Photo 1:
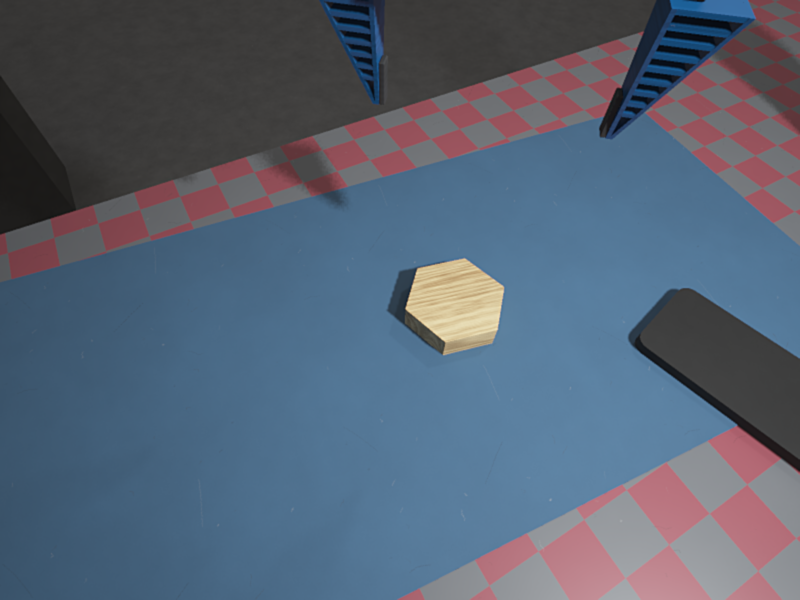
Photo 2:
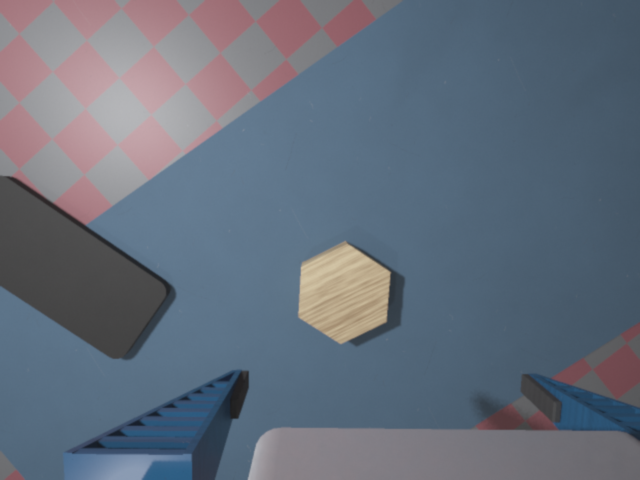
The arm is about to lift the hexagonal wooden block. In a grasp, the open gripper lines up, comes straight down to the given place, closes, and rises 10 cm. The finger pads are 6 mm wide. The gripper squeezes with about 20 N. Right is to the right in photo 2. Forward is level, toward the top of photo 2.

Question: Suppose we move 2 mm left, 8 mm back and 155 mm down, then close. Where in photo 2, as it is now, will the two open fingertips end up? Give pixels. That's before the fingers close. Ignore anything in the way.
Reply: [282, 288] and [406, 290]

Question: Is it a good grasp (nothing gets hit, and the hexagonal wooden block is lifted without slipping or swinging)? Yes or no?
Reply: Yes
